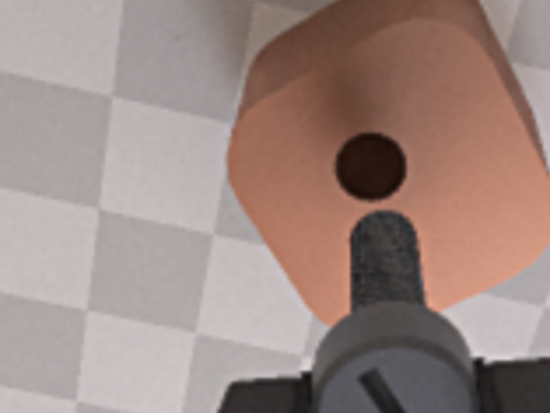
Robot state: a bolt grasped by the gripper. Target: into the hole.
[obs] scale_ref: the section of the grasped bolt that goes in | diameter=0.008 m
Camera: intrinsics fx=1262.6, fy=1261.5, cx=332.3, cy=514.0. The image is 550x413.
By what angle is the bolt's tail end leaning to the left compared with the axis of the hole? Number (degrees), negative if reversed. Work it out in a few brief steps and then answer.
Tip at (383, 240)
30 mm back along its center line: (392, 369)
If it were straight, that would be at (382, 375)
The difference has a component of 9.4 px to the right
At about 10.57 px/mm, that's 9.4 / 10.57 = 0.9 mm
Its tail end leans asin(0.9 / 30) = 2° that way, so its tip points to the left
Answer: -2
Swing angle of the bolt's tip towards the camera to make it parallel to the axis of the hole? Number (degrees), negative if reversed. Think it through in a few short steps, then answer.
Tip at (383, 240)
30 mm back along its center line: (392, 369)
If it were straight, that would be at (382, 375)
The difference has a component of 6.1 px nearer to the camera
At about 9.15 px/mm, that's 6.1 / 9.15 = 0.7 mm
Its tail end leans asin(0.7 / 30) = 1° that way, so its tip points further from the camera
Answer: 1
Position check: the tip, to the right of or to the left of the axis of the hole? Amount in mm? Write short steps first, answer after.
Tip at (383, 240), hole at (370, 167)
Gap along the axis ≈ 8.2 mm
Pushed straight in, it lands at (383, 211)
Its miss has a component of 13.5 px to the right
Scale that way ≈ 8.49 px/mm
Offset = 13.5 / 8.49 = 1.6 mm
Answer: 1.6 mm right
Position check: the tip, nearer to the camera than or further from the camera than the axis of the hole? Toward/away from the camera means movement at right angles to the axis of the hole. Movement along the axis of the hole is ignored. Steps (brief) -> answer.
Tip at (383, 240), hole at (370, 167)
Gap along the axis ≈ 8.2 mm
Pushed straight in, it lands at (383, 211)
Its miss has a component of 43.4 px further from the camera
Scale that way ≈ 8.09 px/mm
Offset = 43.4 / 8.09 = 5.4 mm
Answer: further
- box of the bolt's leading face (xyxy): [350, 208, 417, 271]
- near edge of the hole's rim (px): (371, 132)
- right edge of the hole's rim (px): (407, 168)
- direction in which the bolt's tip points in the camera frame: [0.01, -0.58, 0.81]
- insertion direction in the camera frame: [0.03, -0.60, 0.80]
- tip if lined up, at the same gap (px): (370, 195)
